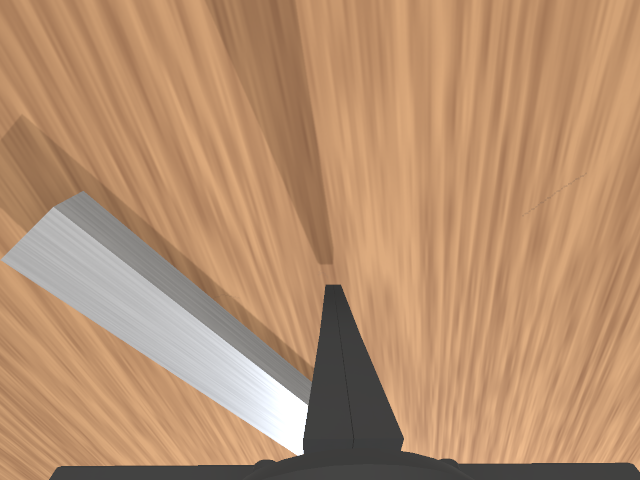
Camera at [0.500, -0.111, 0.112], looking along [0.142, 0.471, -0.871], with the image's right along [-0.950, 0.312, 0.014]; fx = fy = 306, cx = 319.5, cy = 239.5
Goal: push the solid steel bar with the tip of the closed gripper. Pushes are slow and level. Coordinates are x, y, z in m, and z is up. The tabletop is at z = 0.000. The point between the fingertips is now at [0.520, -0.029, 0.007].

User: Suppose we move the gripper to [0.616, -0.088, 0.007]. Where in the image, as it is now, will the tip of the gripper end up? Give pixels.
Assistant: [51, 237]

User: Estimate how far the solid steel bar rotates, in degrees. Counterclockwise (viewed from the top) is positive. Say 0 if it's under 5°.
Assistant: 12
